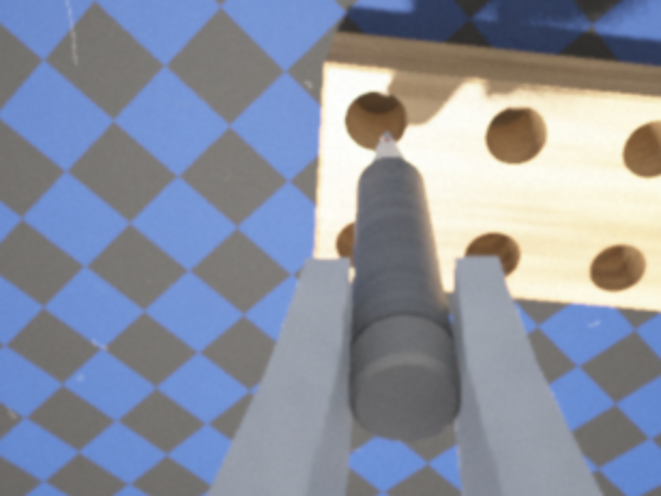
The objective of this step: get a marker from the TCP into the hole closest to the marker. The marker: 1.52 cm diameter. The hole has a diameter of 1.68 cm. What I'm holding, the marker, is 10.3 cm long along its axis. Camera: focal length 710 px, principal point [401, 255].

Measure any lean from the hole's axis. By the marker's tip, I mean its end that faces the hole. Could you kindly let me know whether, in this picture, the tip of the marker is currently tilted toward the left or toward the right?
The tip is tilted toward the left.
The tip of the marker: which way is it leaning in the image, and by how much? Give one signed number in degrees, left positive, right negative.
2°
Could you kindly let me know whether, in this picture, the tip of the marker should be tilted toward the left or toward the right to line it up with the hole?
The tip should be tilted toward the right.
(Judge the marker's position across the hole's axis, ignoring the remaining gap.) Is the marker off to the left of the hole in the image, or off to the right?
It's off to the right.
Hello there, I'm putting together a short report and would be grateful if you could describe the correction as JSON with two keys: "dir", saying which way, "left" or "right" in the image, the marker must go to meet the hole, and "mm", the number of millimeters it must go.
{"dir": "left", "mm": 3.0}
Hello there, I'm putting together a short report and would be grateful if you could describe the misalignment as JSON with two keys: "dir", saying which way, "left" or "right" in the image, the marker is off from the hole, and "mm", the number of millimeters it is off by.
{"dir": "right", "mm": 3.0}
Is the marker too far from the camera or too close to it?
Too far from the camera, by 2.0 mm.
